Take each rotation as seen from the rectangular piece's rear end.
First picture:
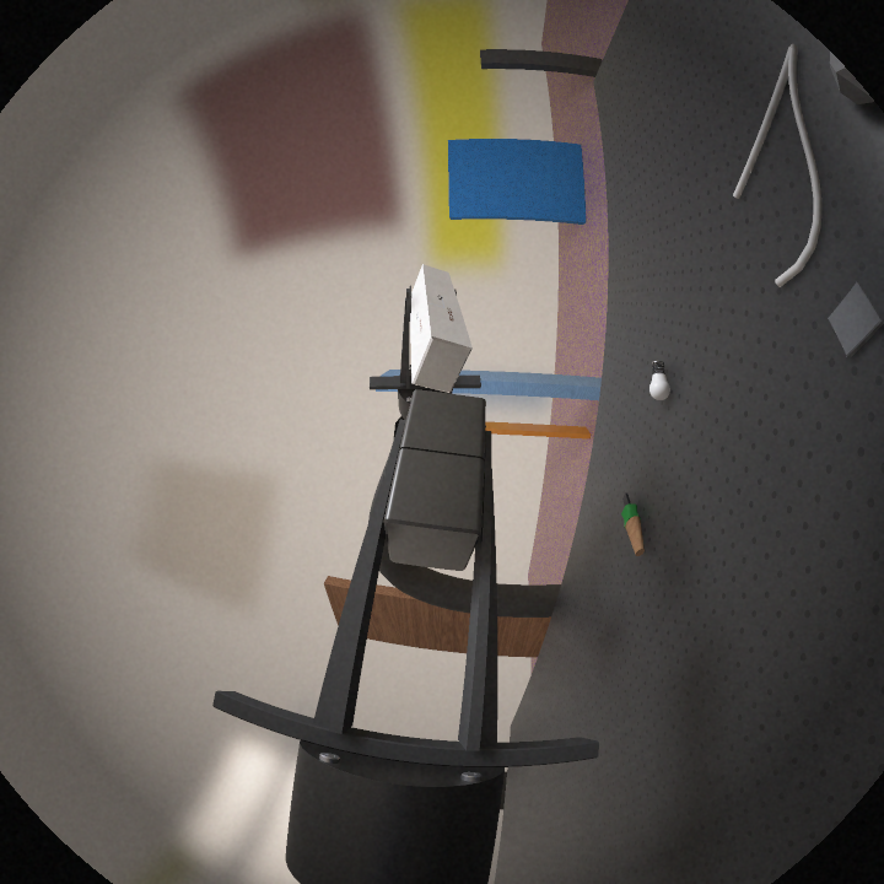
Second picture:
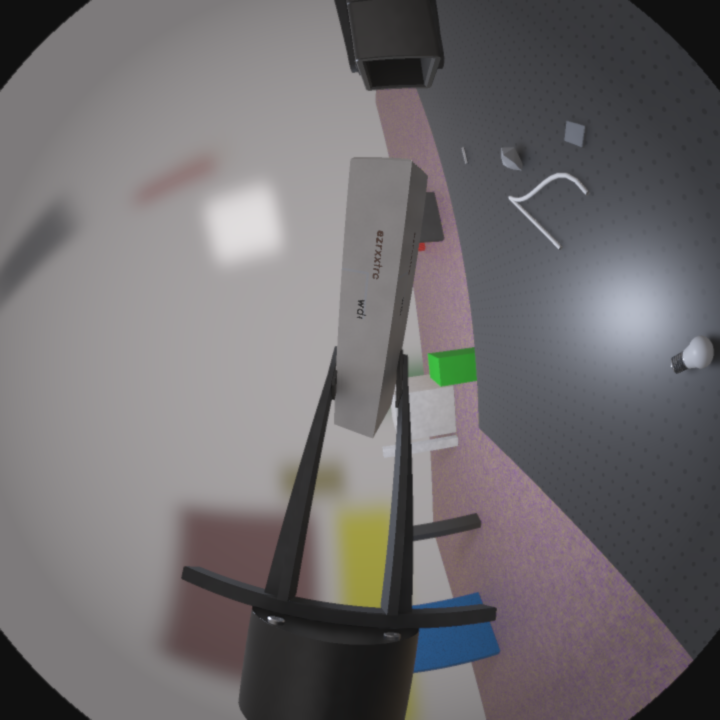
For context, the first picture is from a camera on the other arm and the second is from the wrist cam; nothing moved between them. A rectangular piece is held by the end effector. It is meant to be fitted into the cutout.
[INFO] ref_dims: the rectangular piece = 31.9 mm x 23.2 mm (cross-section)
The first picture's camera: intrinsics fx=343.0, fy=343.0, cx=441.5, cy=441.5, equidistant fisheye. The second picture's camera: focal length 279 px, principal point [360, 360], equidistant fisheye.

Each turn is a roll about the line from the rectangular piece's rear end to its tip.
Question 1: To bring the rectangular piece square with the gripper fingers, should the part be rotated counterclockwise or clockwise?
Clockwise
